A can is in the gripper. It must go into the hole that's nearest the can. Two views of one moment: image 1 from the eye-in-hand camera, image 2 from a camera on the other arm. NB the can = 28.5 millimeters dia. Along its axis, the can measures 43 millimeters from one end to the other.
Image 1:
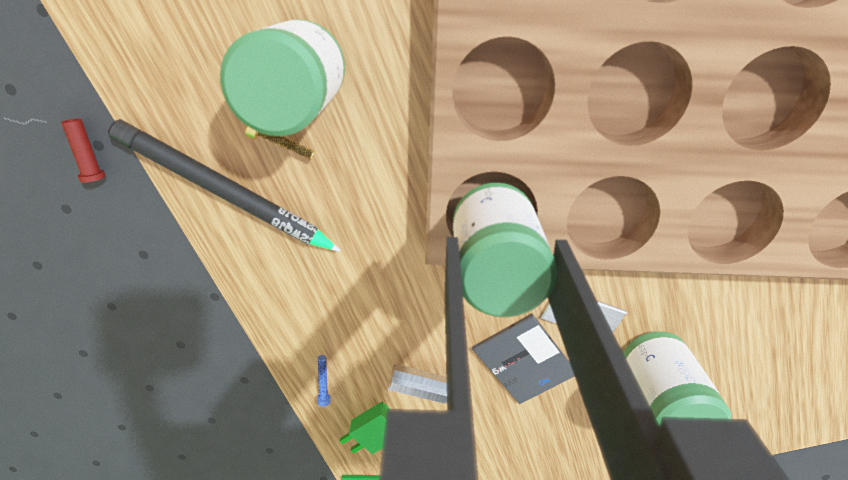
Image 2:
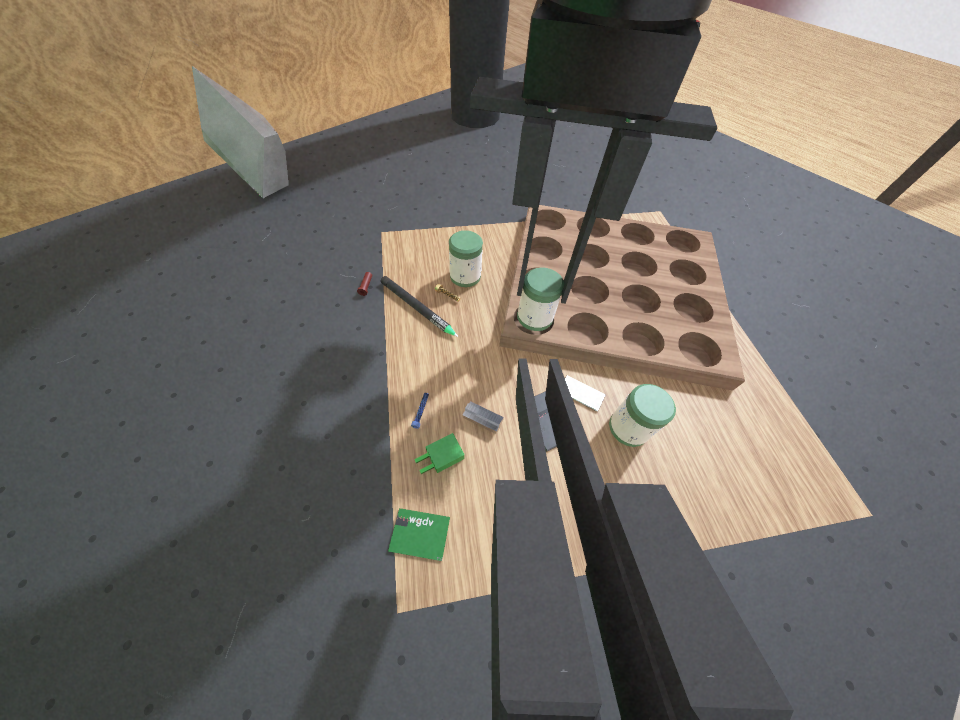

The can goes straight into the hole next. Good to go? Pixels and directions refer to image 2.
Yes. It's lined up and straight, so guide it straight in.
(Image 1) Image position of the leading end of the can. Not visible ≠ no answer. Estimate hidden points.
(493, 218)
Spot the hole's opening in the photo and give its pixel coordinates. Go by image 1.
(491, 215)
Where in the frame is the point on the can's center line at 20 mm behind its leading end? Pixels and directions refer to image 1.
(499, 243)
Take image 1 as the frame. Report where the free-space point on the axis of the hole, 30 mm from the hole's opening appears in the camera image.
(500, 254)
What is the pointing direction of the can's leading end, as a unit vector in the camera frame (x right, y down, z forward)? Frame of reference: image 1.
[0.02, -0.45, 0.89]
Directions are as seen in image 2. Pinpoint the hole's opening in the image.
(533, 318)
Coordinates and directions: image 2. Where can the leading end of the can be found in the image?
(534, 318)
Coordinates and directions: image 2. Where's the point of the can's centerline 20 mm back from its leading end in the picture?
(539, 301)
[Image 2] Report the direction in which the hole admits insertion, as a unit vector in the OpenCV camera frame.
[-0.04, 0.54, 0.84]
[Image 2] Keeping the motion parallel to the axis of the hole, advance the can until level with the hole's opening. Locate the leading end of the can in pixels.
(534, 319)
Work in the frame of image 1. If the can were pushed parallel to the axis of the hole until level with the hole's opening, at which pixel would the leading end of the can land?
(492, 217)
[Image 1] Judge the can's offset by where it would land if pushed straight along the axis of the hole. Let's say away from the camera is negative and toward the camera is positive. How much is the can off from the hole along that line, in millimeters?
-0.8 mm
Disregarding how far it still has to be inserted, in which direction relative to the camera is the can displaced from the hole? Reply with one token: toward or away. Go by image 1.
away
